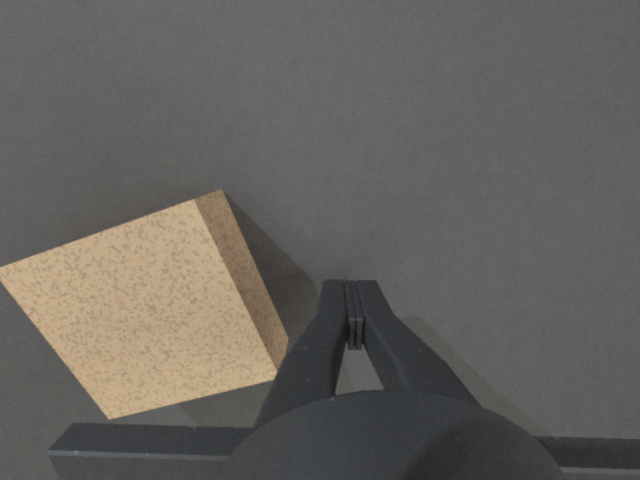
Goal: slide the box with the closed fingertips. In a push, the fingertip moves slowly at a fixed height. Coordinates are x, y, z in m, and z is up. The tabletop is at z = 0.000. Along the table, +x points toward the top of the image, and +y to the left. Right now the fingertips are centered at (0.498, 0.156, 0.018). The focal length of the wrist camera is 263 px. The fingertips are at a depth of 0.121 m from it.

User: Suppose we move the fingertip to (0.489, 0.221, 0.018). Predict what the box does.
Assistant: It slides along with almost no turn.

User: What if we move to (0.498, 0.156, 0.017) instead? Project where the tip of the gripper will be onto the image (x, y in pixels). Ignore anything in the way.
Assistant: (349, 291)
